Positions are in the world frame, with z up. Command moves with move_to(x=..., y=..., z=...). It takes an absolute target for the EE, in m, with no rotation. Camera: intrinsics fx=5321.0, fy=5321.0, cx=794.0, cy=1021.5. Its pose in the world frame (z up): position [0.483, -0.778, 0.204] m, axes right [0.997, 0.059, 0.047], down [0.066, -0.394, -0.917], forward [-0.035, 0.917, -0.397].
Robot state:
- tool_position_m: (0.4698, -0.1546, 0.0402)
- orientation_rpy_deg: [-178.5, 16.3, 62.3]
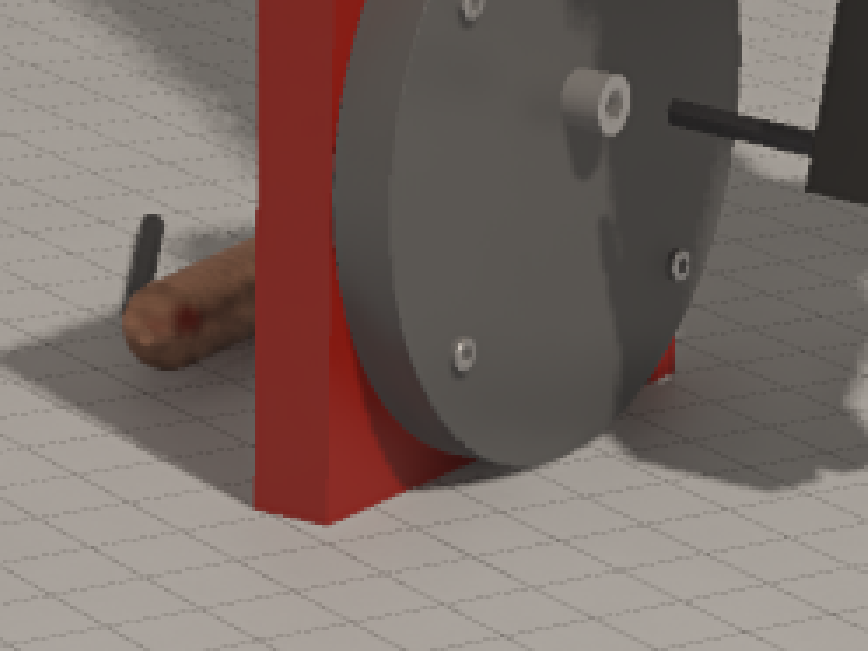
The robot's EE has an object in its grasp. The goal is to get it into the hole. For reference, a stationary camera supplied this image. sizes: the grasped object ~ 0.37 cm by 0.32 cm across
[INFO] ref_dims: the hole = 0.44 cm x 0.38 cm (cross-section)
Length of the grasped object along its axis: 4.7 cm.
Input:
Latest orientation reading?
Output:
[-178.5, 16.3, 62.3]
